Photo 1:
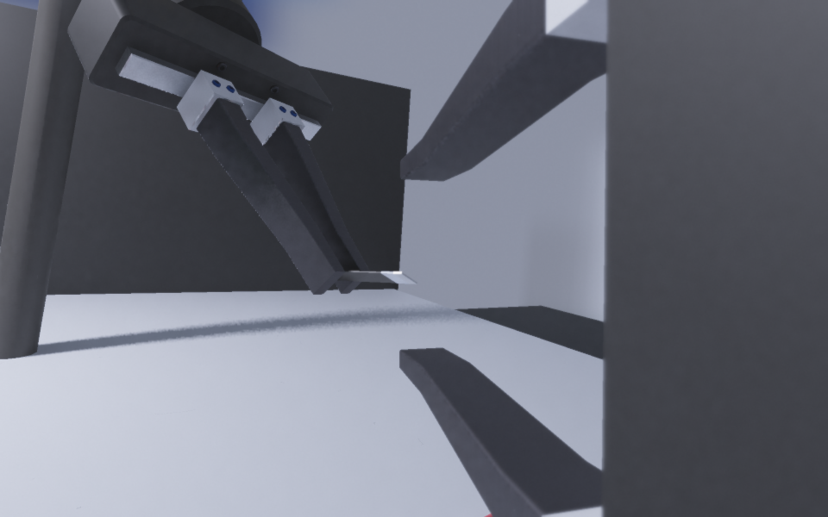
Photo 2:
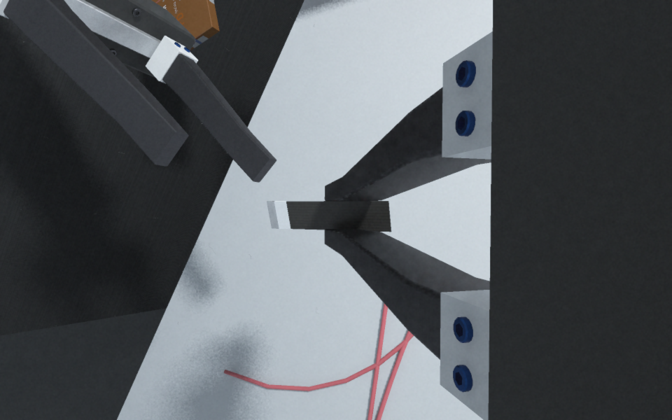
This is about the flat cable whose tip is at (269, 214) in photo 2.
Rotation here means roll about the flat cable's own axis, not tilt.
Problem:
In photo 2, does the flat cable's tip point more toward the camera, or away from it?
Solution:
away

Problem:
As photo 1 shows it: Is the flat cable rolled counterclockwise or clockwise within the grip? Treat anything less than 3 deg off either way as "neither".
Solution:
clockwise
